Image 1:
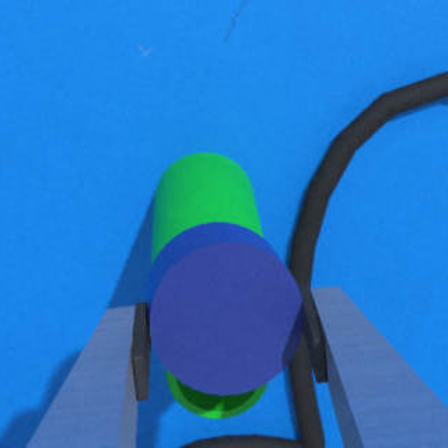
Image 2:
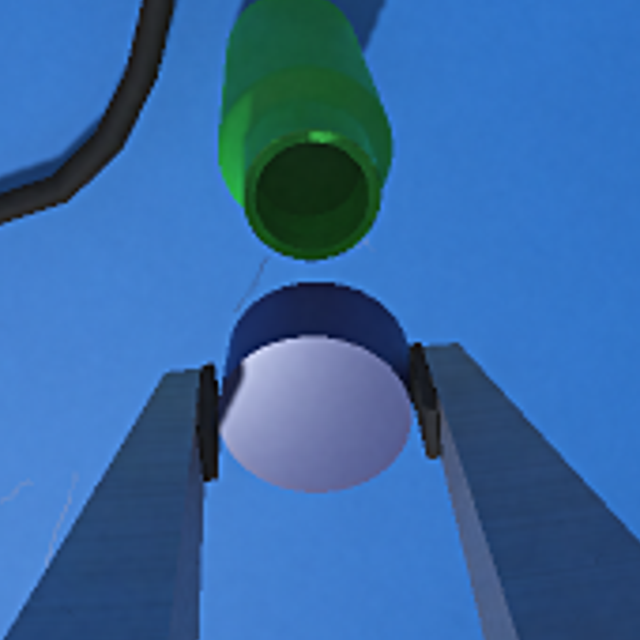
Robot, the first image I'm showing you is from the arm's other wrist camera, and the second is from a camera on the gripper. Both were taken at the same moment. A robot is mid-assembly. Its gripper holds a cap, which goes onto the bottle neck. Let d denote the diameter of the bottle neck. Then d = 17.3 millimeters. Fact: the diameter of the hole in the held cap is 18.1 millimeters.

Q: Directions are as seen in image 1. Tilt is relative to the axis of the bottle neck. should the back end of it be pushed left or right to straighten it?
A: left

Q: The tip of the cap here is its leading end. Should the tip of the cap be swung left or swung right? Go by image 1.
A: It should be swung right.

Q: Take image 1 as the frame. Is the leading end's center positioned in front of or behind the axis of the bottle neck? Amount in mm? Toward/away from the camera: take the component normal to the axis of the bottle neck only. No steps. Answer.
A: 18.2 mm in front

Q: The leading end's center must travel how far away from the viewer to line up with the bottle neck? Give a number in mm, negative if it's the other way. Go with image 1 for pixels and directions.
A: 18.2

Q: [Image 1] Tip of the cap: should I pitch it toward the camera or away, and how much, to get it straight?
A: Toward, 8°
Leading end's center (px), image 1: (216, 292)
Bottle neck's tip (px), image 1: (218, 373)
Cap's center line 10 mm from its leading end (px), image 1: (225, 313)
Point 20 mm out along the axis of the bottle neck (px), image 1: (223, 443)
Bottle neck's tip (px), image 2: (312, 196)
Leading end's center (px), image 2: (318, 358)
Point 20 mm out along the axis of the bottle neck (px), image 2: (320, 254)
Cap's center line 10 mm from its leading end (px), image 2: (315, 405)
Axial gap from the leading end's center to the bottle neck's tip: 8.1 mm
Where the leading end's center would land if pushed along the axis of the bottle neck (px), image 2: (315, 331)
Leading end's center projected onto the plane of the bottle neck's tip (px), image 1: (214, 270)

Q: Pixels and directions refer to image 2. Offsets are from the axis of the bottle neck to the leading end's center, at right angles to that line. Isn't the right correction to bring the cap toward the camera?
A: Yes

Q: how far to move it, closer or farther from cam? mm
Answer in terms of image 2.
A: closer, 18.2 mm
